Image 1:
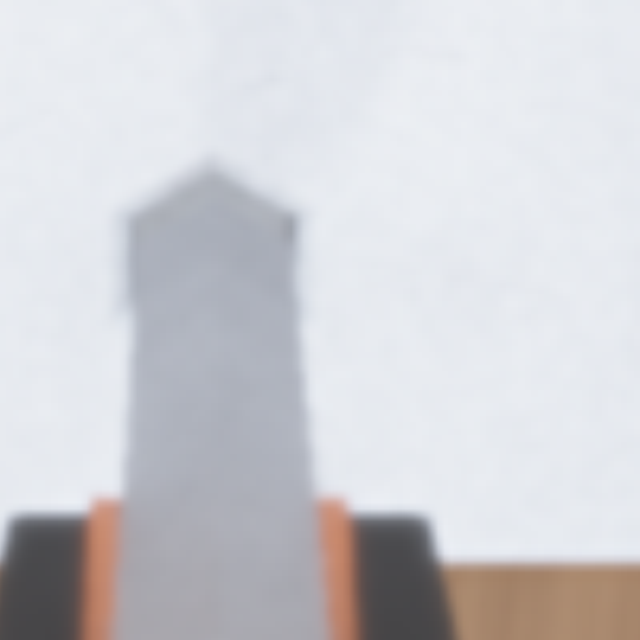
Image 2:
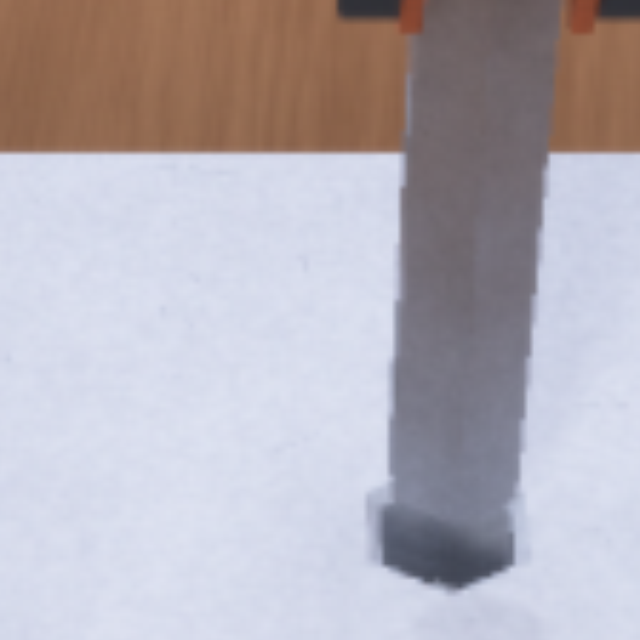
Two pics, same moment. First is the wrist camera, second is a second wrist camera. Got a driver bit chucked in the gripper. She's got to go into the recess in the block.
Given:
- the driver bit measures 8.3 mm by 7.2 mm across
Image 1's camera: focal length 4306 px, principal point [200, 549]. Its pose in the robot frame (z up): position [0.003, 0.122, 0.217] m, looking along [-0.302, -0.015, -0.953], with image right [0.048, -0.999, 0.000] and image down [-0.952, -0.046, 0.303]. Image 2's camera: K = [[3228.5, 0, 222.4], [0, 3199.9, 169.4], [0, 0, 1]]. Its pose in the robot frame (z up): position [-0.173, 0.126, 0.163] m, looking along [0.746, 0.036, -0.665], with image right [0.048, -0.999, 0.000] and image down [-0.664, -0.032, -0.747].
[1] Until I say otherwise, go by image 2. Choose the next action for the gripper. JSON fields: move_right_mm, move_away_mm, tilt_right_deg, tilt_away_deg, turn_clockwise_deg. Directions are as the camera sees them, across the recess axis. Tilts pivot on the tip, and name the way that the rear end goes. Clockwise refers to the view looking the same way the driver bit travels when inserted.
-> {"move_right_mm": 0.0, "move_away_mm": -0.1, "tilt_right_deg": 0, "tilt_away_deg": 0, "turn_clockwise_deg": 0}
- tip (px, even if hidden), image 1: [215, 285]
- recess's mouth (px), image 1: [213, 265]
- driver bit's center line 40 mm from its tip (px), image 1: [218, 551]
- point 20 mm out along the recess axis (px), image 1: [215, 379]
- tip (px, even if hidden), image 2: [451, 478]
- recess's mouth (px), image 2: [447, 526]
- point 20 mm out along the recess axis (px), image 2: [464, 281]
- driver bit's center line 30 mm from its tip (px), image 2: [479, 83]
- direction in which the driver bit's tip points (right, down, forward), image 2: [0.00, 0.75, 0.67]
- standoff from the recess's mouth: 0.4 cm
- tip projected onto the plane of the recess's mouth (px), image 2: [448, 525]
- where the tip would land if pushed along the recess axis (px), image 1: [214, 264]
